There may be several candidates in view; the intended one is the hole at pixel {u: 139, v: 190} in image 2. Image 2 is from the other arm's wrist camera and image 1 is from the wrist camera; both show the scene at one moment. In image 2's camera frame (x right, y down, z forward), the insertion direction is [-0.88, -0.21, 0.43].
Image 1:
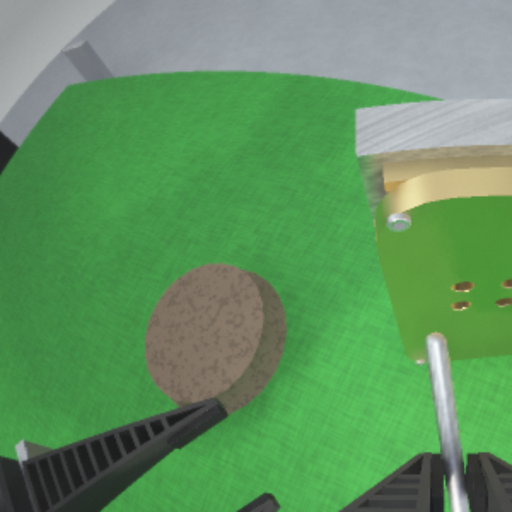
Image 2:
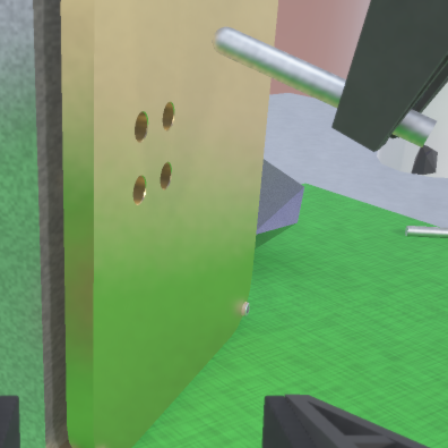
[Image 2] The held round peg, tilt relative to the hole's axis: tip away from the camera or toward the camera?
Toward
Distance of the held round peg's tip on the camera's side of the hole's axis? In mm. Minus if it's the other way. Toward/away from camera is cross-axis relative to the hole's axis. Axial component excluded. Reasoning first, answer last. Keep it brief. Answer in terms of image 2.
Image 2: tip at [214, 35], hole at [139, 190]
Image 1: tip at [434, 332], hole at [460, 305]
Let g be the gap along the axis, d the offset away from image 2's camera, and s the offset downward in image 2
s ≈ -30.0 mm
In image 2 it looks 8.4 mm out along the axis: 0.91 g + 0.42 d + 0.04 s = 8.4
In image 1 it looks -6.1 mm across the axis (right is positive): 0.95 d - 0.31 s = -6.1
Solving: g = 18.0 mm, d = -16.2 mm
=> 16.2
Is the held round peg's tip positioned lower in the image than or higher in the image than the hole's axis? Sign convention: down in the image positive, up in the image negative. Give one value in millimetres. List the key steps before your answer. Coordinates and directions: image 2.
Tip at [214, 35], hole at [139, 190]
Gap along the axis ≈ 18.3 mm
Pushed straight in, it lands at [121, 30]
Its miss has a component of 156.1 px up in the image
Scale that way ≈ 5.21 px/mm
Offset = 156.1 / 5.21 = 30.0 mm
=> -30.0
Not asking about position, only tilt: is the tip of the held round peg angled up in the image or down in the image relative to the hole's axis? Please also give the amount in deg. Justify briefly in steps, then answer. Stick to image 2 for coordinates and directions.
Tip at [214, 35]
30 mm back along its center line: [373, 108]
If it were straight, that would be at [393, 46]
The difference has a component of 62.3 px down in the image
At about 6.57 px/mm, that's 62.3 / 6.57 = 9.5 mm
Its rear end leans asin(9.5 / 30) = 18° that way, so its tip points up in the image
=> Up, 18°
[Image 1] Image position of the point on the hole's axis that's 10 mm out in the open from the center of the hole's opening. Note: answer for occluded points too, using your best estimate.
[465, 337]
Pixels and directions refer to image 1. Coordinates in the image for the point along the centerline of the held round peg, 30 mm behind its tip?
[454, 470]
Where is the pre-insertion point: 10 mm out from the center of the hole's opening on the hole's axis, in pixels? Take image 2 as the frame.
[183, 197]
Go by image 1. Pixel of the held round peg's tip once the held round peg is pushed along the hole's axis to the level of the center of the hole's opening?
[425, 254]
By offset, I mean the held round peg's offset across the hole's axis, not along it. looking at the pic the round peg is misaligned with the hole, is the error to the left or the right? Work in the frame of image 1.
to the left
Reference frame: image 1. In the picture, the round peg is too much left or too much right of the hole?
Too much left
